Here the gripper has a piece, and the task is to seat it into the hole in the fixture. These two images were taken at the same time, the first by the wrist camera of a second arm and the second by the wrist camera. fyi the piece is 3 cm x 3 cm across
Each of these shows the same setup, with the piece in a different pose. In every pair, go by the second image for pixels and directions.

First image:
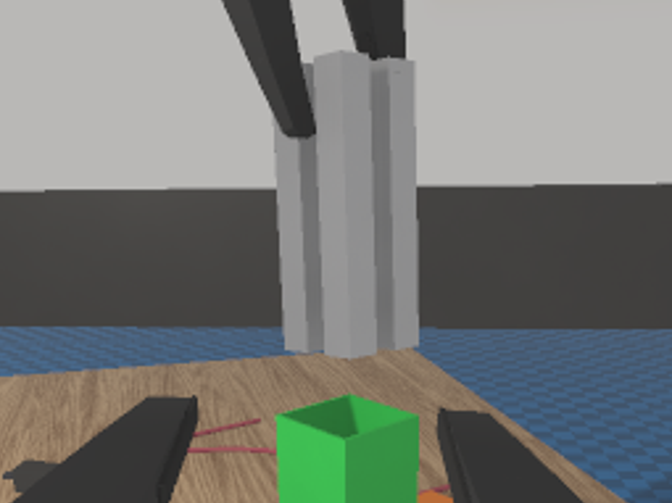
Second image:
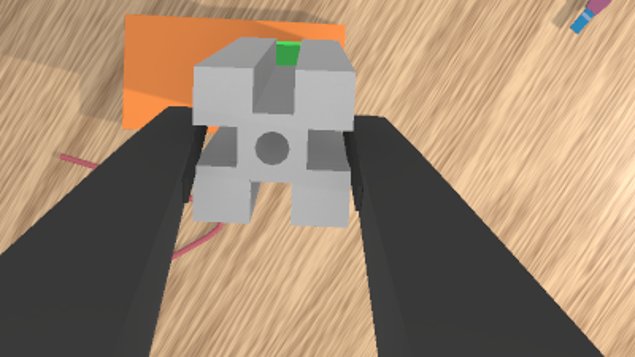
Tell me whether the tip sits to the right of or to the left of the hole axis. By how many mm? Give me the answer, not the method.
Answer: right, 0.2 mm

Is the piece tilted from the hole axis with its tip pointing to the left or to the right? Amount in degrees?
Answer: right, 3 deg

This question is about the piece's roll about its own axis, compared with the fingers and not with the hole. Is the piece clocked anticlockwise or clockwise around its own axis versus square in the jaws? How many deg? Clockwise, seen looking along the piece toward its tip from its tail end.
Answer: anticlockwise, 1 deg

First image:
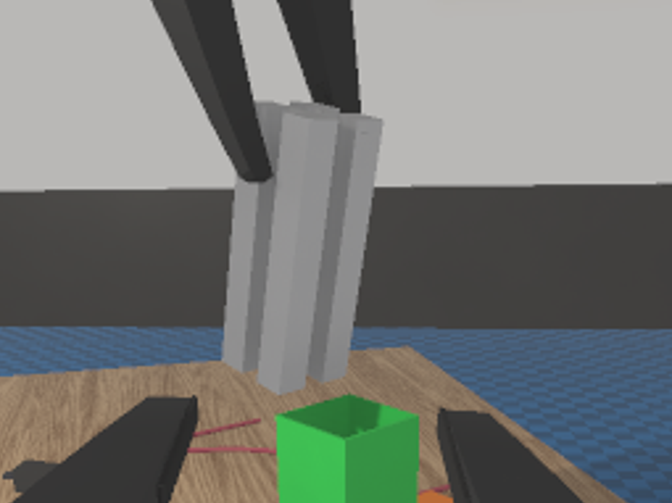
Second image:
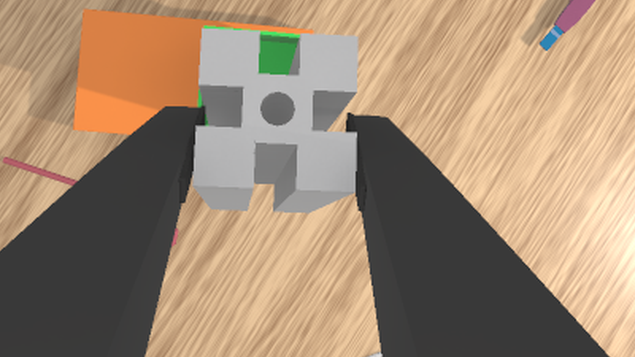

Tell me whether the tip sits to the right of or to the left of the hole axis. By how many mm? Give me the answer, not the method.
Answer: right, 3.4 mm

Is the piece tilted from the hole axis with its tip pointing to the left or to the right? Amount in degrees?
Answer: 0 deg

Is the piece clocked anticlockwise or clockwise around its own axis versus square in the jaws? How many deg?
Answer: anticlockwise, 1 deg

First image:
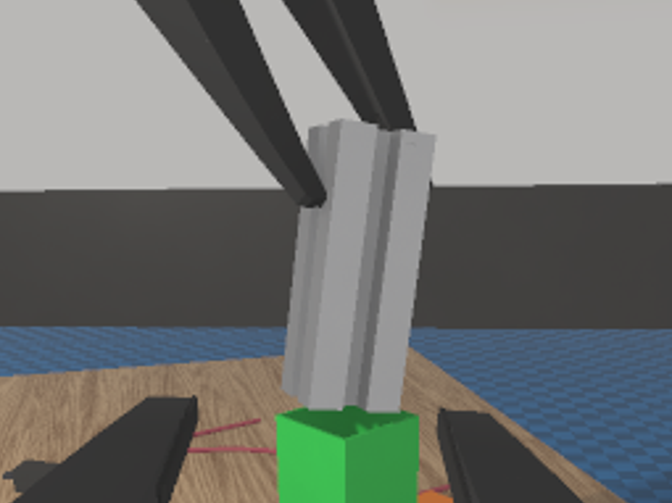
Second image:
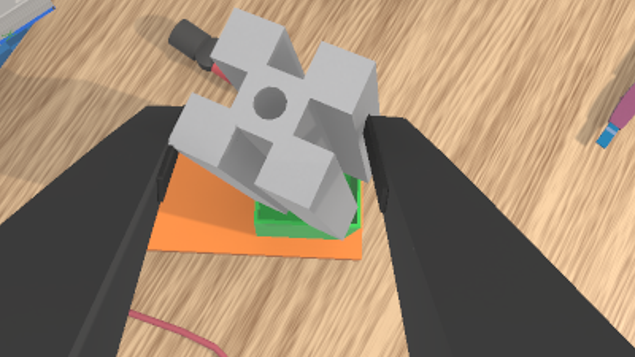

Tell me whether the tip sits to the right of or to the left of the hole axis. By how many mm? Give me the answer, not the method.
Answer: right, 2.5 mm

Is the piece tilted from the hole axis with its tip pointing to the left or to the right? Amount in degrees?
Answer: right, 10 deg

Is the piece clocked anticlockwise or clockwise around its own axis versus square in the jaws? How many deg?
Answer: clockwise, 23 deg
